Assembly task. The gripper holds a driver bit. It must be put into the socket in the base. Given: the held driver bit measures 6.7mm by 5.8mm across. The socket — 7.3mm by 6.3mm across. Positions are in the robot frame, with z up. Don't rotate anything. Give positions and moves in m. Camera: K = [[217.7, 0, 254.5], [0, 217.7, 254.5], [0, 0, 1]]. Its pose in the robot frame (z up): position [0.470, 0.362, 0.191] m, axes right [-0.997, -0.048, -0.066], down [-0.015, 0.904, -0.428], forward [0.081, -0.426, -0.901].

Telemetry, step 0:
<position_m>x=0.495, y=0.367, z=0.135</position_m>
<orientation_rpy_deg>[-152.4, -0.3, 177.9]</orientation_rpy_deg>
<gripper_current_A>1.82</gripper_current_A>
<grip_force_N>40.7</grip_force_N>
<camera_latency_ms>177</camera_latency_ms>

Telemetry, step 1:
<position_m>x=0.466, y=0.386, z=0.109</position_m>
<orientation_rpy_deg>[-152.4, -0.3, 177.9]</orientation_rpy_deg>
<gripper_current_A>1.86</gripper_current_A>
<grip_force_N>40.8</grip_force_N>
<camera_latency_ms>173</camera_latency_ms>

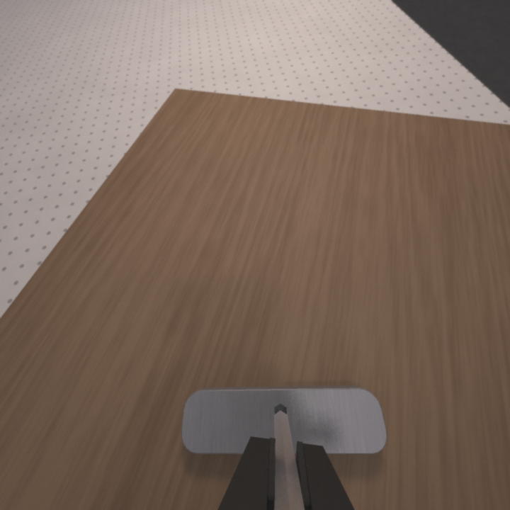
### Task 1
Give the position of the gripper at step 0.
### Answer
x=0.495, y=0.367, z=0.135
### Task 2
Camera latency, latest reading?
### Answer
173 ms
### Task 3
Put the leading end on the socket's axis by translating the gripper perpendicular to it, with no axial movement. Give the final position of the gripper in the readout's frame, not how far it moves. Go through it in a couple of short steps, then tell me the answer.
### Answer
Now at x=0.466, y=0.386, z=0.109
Move by x=-0.001, y=0.001, z=0.000
x: 0.466 - 0.001 = 0.465
y: 0.386 + 0.001 = 0.387
z: 0.109 + 0.000 = 0.109
Final answer: x=0.465, y=0.387, z=0.109
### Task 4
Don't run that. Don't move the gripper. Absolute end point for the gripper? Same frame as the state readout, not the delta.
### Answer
x=0.466, y=0.386, z=0.109
